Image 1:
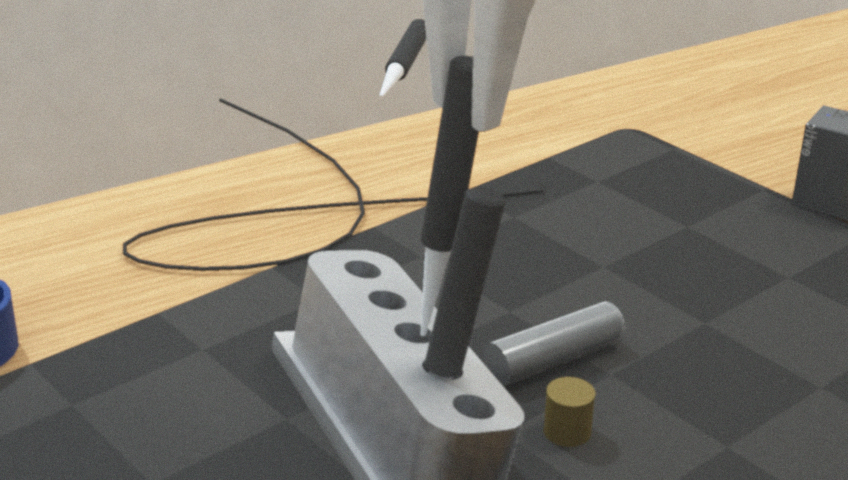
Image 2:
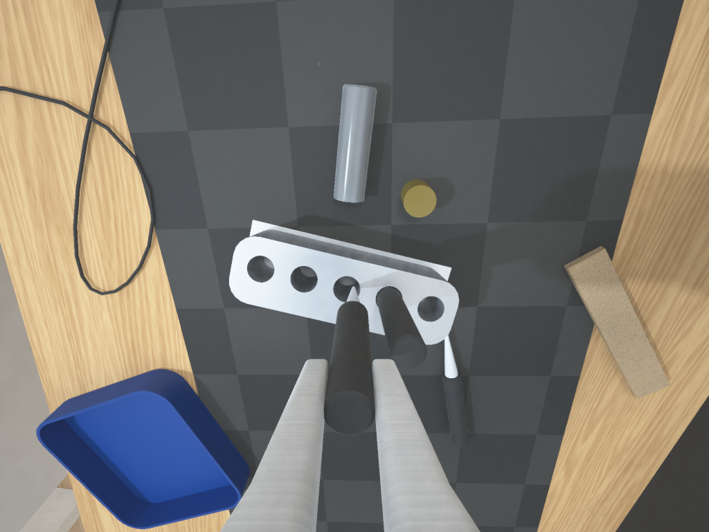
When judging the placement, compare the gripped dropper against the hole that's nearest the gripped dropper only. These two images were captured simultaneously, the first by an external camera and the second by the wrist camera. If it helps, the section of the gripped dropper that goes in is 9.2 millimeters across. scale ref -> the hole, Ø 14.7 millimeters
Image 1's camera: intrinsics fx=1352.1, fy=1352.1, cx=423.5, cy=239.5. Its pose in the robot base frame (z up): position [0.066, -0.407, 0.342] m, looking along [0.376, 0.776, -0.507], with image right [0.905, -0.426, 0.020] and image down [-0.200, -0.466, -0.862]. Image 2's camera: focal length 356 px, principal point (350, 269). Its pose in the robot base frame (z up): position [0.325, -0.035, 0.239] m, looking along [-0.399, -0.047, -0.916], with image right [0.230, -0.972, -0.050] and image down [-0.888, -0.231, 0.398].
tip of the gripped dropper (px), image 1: (423, 334)
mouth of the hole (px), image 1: (414, 332)
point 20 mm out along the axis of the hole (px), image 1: (425, 284)
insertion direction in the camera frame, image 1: [-0.21, 0.88, 0.42]
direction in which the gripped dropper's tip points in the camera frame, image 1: [-0.15, 0.88, 0.44]
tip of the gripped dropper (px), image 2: (353, 288)
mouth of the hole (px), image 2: (346, 289)
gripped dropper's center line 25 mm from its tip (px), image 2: (353, 305)
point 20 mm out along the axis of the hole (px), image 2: (346, 300)
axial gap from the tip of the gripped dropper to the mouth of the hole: 1.1 mm
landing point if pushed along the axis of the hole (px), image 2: (353, 287)
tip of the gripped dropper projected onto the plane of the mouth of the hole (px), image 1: (422, 337)
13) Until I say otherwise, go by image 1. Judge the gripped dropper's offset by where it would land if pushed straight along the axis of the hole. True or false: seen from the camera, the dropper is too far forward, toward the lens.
True
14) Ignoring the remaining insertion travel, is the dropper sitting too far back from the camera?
No.
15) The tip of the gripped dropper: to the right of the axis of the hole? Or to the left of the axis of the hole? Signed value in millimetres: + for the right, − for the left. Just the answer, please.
3.3
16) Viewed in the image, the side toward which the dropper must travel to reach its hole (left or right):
Left
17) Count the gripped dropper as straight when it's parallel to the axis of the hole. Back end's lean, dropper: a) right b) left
b
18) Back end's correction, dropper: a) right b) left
a
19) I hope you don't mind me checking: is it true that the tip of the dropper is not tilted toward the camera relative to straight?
Yes
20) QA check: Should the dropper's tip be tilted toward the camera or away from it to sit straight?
The tip should be tilted 2° toward the camera.
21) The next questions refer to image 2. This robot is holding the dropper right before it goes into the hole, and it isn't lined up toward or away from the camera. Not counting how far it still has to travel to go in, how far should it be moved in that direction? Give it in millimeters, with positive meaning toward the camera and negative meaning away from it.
-1.0 mm
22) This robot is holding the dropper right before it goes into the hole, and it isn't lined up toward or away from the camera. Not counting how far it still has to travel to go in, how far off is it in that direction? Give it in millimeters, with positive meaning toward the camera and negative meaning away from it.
+1.0 mm
